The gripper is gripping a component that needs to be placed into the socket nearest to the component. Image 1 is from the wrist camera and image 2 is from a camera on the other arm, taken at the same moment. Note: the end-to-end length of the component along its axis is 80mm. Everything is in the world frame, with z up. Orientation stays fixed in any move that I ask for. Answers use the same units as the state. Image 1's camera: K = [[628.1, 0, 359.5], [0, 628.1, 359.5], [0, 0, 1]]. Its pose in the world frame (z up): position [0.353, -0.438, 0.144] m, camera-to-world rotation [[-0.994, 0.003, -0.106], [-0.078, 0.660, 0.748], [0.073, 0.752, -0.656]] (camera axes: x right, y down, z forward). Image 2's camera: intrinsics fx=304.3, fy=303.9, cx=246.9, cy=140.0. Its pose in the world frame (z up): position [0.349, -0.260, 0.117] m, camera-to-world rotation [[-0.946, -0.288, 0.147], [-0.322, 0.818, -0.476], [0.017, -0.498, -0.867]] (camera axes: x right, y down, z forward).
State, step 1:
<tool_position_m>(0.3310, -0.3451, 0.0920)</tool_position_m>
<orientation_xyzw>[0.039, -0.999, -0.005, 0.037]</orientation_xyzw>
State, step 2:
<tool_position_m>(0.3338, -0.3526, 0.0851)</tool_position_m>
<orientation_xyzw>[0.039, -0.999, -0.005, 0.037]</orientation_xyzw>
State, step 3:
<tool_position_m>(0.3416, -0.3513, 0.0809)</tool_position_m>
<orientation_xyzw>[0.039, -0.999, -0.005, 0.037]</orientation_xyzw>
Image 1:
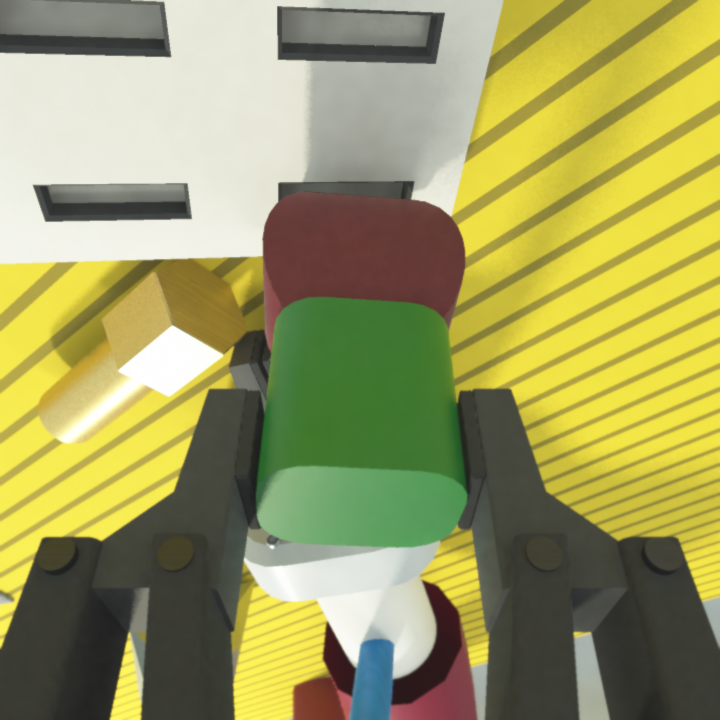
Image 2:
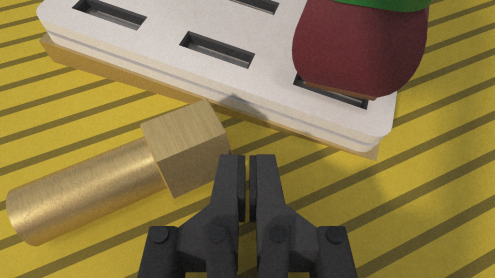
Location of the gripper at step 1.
(0.3310, -0.3451, 0.0920)
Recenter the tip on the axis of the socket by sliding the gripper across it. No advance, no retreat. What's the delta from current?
(0.0030, -0.0004, 0.0003)
